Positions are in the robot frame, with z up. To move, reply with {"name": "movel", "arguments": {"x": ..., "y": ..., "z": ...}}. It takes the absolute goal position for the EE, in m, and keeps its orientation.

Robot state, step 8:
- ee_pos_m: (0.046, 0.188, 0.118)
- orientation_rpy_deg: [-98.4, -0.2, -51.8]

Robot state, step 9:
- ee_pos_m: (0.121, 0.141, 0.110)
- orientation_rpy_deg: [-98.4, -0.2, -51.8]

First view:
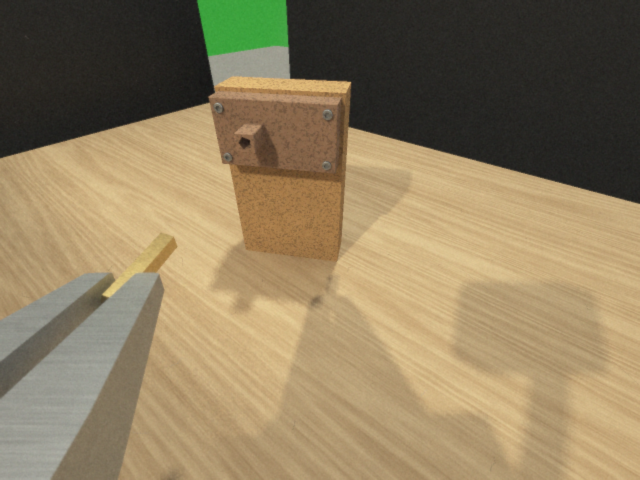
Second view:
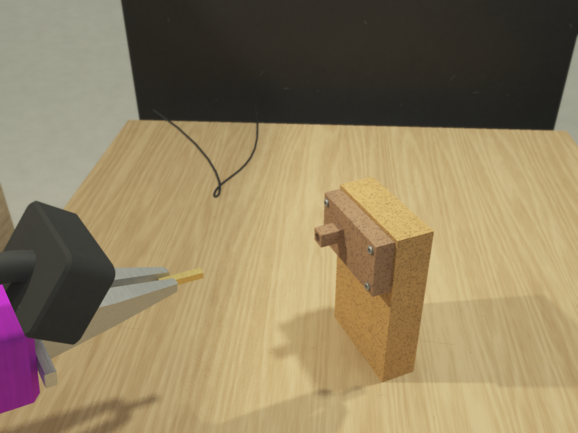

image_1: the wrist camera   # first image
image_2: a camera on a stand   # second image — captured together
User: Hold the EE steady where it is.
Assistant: {"name": "movel", "arguments": {"x": 0.121, "y": 0.141, "z": 0.110}}
